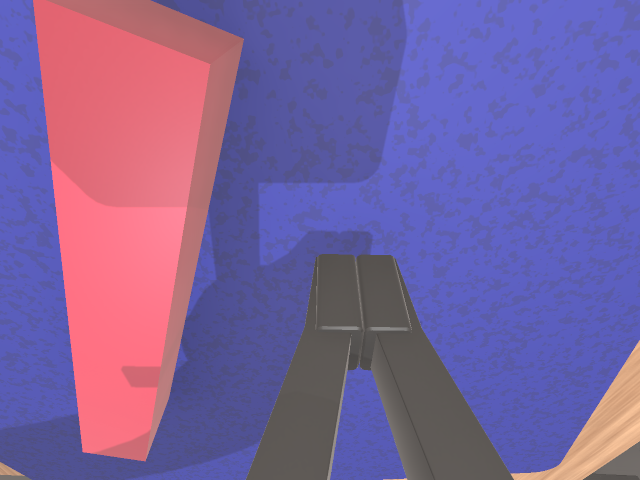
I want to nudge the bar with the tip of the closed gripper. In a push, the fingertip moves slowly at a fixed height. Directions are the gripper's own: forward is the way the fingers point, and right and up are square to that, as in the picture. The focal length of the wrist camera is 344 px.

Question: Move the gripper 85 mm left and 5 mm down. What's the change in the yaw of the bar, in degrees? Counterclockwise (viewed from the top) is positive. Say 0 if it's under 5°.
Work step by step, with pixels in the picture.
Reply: The push goes from (354, 275) to (74, 284).
In the picture, it goes mostly left.
The center of mass is at (138, 308). Projected to the push's height, it's at (131, 321).
The push's line passes above the center of mass.
Pushing left, above the center of mass, turns it counterclockwise.
Answer: 26
